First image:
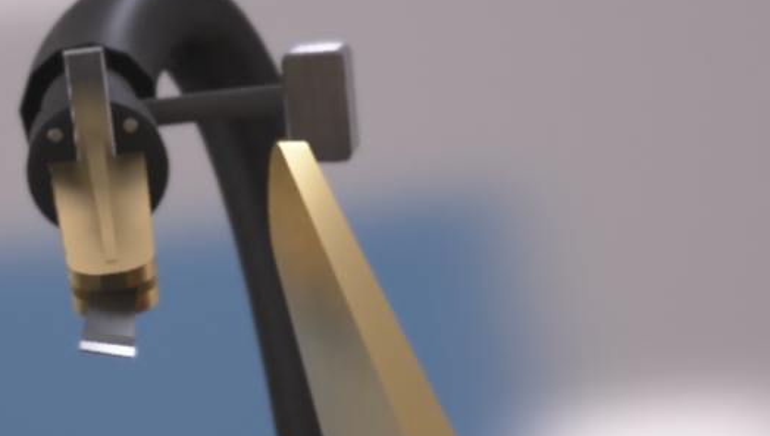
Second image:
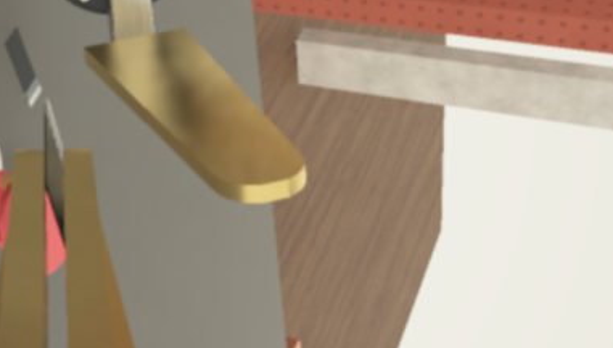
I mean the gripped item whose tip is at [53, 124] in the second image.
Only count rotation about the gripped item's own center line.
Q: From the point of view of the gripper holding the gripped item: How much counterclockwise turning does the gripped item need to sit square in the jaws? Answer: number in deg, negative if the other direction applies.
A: -14
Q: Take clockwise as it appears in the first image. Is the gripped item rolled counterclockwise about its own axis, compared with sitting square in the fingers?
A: No
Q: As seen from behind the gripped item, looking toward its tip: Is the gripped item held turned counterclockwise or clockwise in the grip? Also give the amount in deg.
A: 14° counterclockwise
